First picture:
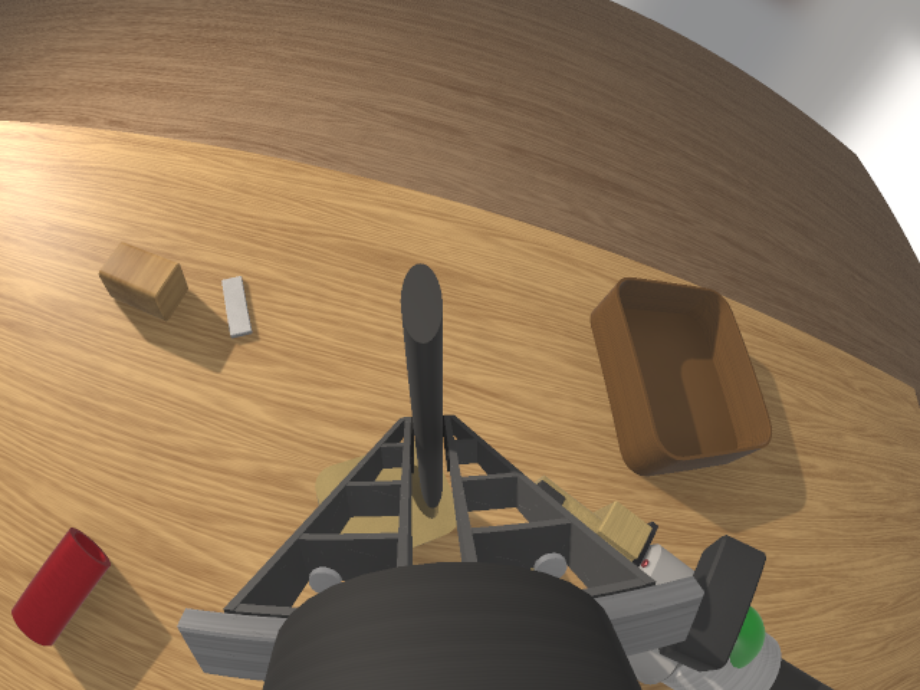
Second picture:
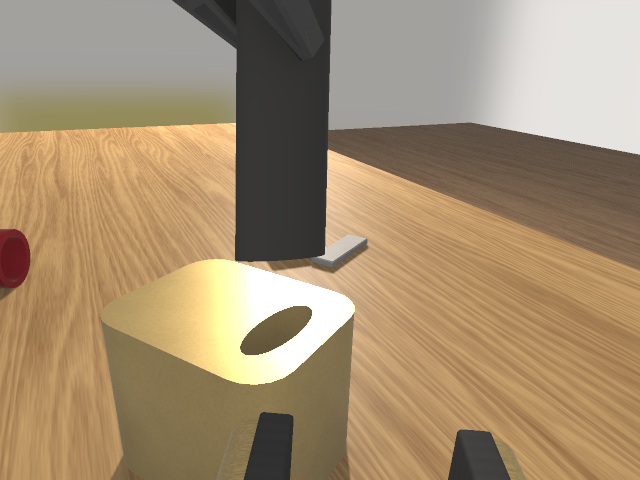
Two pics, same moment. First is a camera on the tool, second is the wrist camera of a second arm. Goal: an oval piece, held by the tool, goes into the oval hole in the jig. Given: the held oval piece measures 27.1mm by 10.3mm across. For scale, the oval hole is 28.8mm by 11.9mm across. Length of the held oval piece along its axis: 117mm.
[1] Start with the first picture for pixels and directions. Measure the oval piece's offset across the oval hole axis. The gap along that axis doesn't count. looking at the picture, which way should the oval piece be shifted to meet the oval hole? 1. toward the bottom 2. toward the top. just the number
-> 1

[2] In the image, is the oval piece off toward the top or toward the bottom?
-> Top

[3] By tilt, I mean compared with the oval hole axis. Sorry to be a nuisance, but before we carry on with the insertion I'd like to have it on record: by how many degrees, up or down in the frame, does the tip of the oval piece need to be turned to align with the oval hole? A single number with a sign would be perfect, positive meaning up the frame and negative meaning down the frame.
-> +9°

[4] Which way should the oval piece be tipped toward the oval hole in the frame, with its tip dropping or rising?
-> rising

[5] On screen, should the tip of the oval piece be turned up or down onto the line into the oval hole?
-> up

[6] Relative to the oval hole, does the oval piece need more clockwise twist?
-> No.

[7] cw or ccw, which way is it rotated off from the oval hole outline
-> cw

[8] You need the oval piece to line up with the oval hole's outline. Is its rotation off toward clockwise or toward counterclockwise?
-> It's off toward clockwise.

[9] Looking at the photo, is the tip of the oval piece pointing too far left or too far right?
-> It's pointing too far right.

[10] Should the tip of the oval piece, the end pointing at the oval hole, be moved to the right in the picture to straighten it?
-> No

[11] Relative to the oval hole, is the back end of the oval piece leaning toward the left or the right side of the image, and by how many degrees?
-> Toward the left side, 13 degrees
